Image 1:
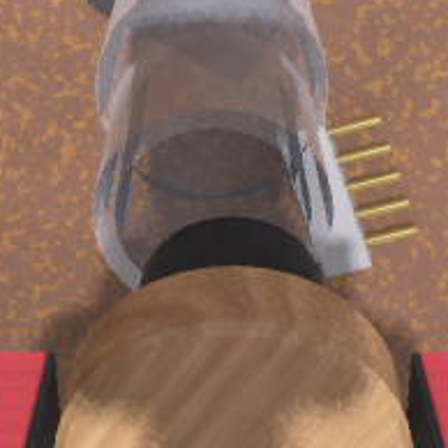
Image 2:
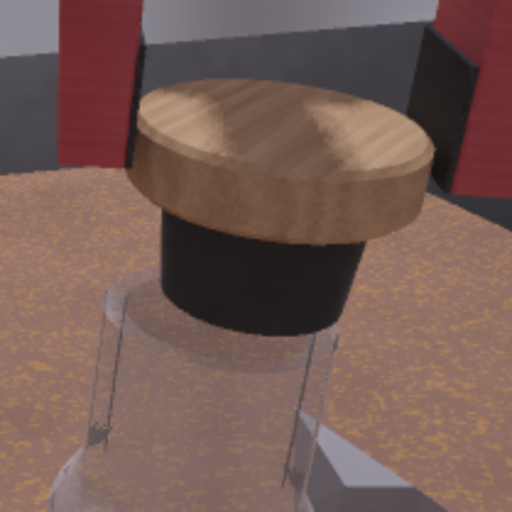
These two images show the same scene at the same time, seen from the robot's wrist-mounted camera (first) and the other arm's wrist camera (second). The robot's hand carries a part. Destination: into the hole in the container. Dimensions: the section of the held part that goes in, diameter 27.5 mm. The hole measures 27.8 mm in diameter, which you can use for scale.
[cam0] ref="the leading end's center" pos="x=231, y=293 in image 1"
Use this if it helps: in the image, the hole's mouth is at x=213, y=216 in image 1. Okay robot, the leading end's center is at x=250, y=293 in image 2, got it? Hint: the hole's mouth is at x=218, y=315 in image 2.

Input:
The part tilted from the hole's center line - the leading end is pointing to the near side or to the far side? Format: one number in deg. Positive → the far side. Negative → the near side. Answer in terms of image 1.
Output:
-2
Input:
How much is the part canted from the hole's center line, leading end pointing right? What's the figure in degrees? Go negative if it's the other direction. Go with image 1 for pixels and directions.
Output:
1
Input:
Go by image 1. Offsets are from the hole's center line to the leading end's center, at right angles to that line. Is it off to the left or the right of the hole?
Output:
right
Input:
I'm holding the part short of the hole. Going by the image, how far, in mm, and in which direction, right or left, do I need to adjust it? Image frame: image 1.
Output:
2.3 mm, left
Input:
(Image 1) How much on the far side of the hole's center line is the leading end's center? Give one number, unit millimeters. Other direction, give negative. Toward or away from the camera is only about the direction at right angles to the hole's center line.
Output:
6.9
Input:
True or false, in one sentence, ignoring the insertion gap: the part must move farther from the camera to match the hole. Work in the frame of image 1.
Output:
False, it must not move farther from the camera.
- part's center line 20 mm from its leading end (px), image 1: x=233, y=426
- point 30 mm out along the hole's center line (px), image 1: x=214, y=394
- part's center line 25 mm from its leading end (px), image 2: x=279, y=124
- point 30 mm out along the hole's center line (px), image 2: x=252, y=121
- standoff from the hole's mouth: 7.2 mm
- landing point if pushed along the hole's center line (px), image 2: x=241, y=338
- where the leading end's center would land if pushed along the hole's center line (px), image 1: x=230, y=257
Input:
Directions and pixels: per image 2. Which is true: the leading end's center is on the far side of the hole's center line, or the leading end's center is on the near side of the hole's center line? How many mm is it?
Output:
near side, 6.2 mm
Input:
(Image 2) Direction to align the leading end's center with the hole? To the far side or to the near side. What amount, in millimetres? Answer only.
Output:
far side, 6.2 mm
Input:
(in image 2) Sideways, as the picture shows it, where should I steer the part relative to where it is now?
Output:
Further left
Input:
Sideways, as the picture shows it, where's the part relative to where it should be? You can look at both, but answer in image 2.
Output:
Too far right
